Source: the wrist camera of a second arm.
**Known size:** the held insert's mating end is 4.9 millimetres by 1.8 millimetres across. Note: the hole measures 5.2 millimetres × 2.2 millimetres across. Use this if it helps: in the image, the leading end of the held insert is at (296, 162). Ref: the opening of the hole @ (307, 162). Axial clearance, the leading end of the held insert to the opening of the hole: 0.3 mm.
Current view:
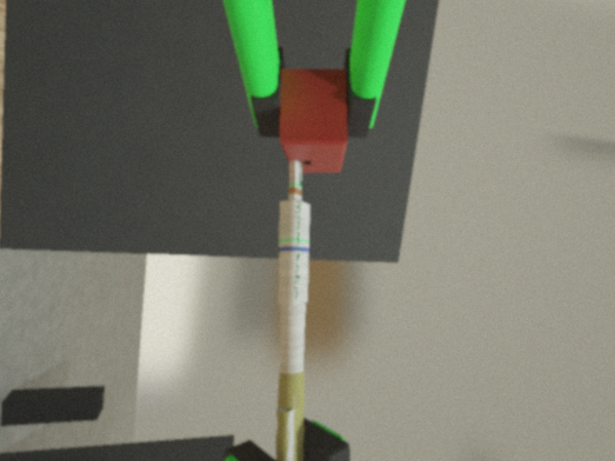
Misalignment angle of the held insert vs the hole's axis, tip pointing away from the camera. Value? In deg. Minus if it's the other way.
3
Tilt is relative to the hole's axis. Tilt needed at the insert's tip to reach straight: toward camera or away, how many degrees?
Toward, 3°
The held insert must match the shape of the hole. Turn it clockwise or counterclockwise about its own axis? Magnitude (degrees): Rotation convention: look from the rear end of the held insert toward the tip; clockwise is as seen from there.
Hard to tell from this view: probably between 36 deg clockwise and 6 deg counterclockwise. A closer look or another angle would help.
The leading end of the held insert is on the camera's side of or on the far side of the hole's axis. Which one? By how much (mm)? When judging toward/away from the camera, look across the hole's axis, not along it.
camera's side, 2 mm
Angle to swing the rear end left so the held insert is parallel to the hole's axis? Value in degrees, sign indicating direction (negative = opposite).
-1
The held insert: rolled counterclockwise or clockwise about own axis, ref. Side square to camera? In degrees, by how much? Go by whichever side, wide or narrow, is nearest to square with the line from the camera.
Can't tell exactly from this view: probably between 19 deg counterclockwise and 60 deg counterclockwise. A closer look or another angle would help.
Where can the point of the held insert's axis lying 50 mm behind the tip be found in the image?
(292, 339)
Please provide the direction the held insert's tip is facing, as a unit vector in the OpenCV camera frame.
[-0.01, -0.96, 0.29]
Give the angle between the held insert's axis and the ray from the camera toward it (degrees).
74 deg
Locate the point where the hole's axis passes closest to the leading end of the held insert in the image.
(307, 163)
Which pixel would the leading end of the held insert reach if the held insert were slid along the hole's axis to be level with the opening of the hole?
(296, 161)
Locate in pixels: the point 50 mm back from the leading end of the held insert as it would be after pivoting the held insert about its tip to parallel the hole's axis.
(294, 337)
